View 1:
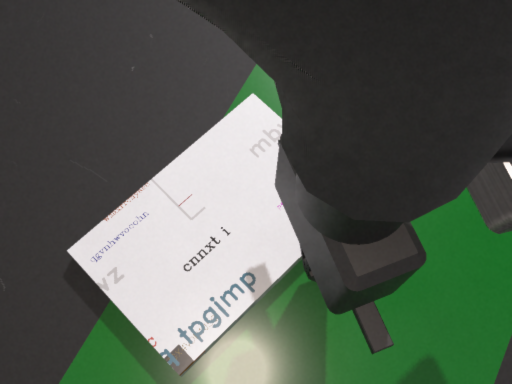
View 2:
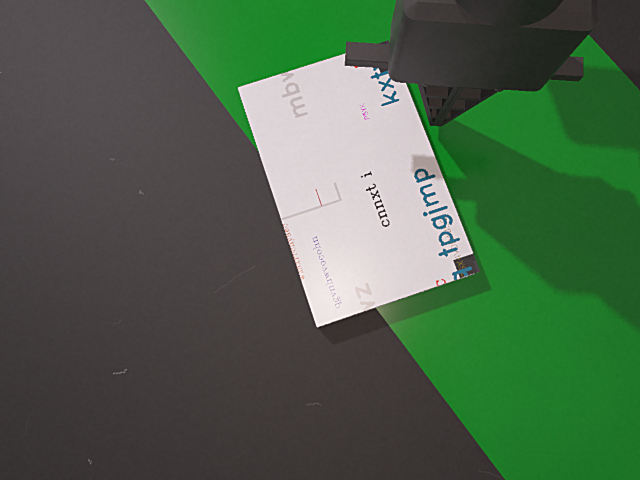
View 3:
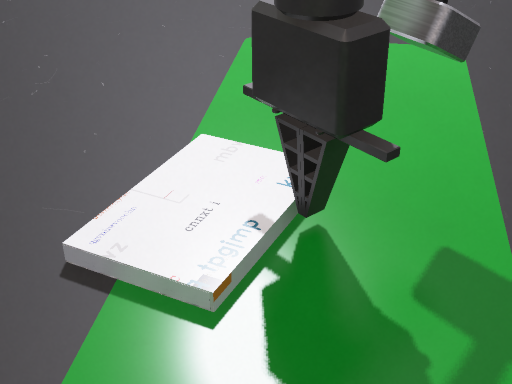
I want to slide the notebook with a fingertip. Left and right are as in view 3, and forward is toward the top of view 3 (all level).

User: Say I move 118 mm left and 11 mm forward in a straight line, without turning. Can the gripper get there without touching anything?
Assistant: No.
